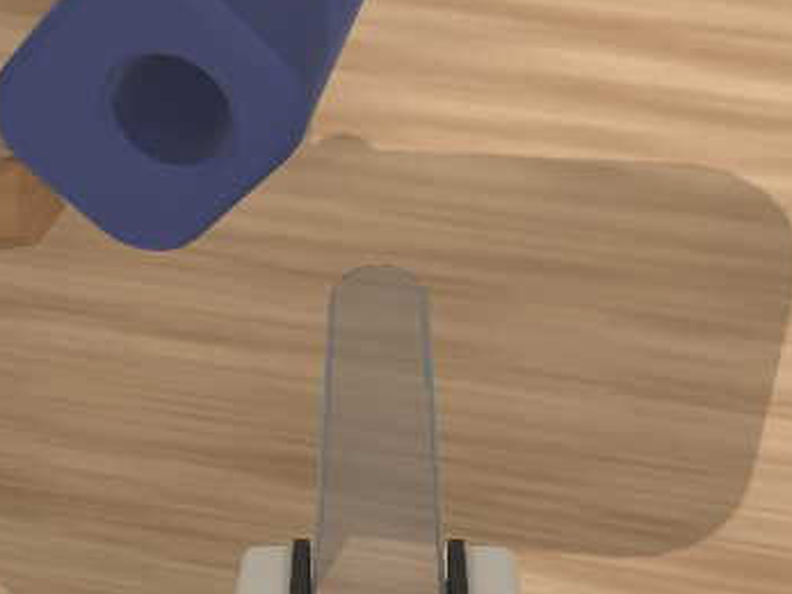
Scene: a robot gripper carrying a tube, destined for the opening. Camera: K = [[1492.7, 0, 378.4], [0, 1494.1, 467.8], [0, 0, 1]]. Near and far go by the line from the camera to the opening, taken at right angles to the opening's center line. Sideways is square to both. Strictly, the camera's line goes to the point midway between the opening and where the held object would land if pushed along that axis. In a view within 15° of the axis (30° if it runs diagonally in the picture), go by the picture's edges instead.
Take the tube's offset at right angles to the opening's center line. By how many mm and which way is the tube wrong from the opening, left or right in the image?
33.2 mm right
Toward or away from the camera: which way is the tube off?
Away from the camera
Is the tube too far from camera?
Yes
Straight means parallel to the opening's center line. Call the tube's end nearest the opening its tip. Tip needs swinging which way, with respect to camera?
Toward the camera.
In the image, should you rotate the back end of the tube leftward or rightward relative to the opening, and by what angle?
Leftward, 7°
